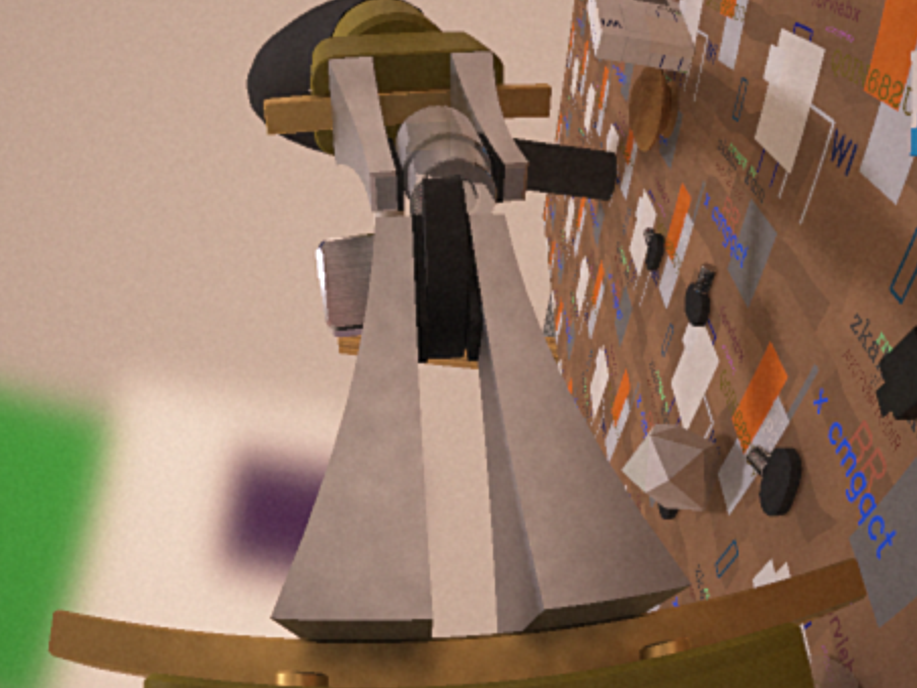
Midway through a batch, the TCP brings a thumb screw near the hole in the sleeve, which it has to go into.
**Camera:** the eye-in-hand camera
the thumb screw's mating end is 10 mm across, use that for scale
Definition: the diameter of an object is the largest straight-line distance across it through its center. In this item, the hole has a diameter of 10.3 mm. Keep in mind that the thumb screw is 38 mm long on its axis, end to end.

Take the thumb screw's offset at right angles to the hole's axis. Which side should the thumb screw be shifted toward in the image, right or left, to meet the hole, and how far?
Right, 4 mm
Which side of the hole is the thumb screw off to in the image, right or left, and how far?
Left, 4 mm
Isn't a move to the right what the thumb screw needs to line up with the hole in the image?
Yes
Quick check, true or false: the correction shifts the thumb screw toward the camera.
False
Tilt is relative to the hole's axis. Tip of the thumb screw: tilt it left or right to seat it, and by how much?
Left by 3.4°
